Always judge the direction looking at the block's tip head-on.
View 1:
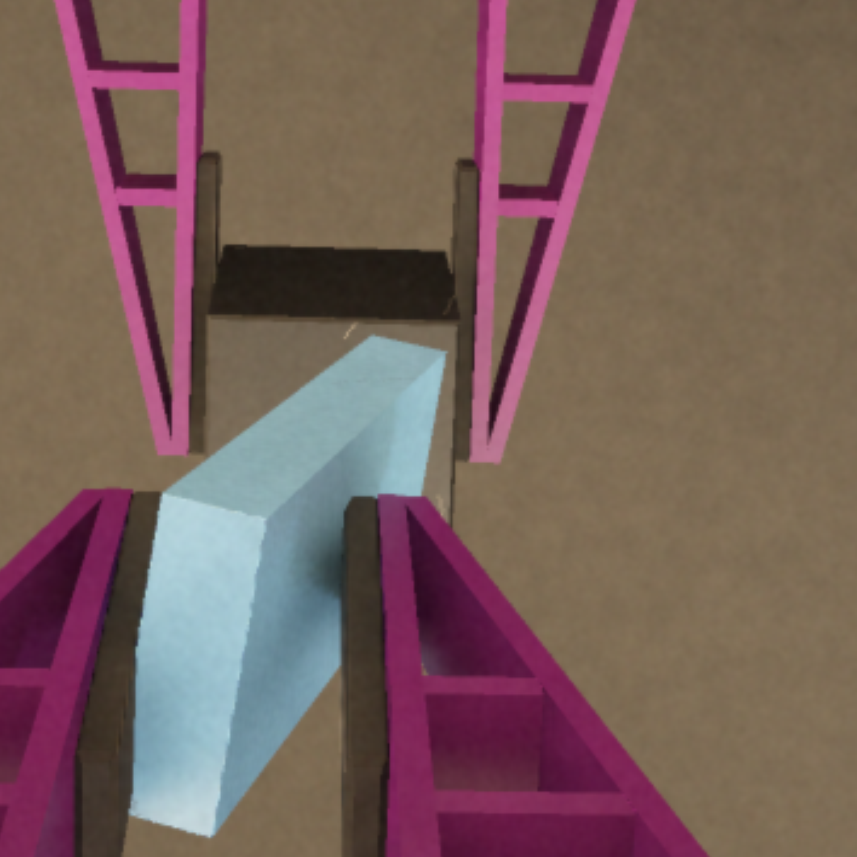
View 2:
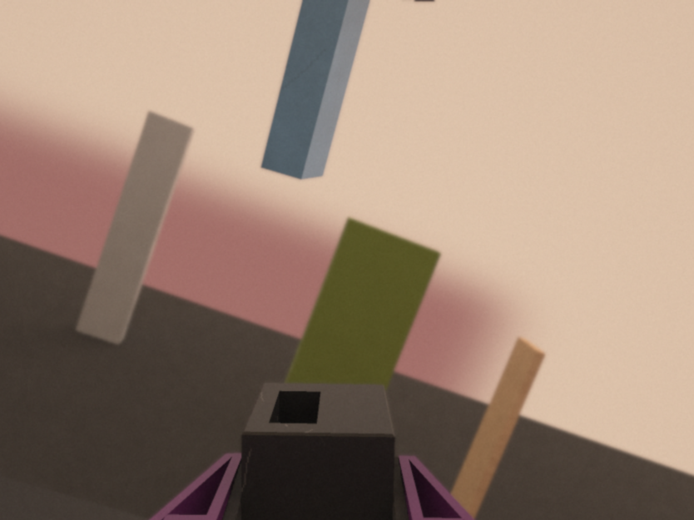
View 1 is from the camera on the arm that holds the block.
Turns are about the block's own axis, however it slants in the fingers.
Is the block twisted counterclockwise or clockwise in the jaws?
Counterclockwise
